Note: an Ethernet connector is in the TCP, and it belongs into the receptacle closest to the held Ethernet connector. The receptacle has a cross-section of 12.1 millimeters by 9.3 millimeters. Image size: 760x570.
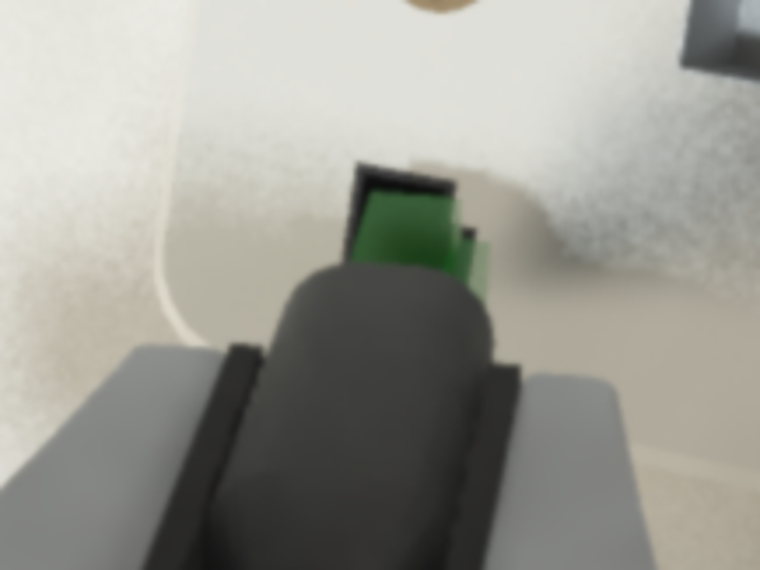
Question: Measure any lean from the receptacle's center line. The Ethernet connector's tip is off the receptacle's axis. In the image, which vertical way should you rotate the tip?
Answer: Down
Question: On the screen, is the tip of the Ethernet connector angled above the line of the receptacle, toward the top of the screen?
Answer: Yes
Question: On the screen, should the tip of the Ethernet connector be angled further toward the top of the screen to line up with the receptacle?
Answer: No
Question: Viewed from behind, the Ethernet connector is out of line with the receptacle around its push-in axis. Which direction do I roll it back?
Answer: Clockwise
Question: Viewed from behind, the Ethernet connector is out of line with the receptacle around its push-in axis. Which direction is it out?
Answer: Counterclockwise
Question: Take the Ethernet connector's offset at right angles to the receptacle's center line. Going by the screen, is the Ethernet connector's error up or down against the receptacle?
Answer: The error is down on the screen.
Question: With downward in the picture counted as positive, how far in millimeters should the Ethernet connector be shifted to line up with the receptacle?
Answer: -1 mm
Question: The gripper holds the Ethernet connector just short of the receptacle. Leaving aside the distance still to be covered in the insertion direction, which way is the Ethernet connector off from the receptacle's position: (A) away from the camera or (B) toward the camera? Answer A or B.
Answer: B
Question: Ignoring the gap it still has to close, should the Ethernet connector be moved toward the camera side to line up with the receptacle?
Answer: No
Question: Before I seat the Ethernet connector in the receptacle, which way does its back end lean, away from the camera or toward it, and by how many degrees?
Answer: Toward the camera, by 9 degrees.
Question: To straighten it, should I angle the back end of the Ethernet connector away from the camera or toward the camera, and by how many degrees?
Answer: Away from the camera, 9 degrees
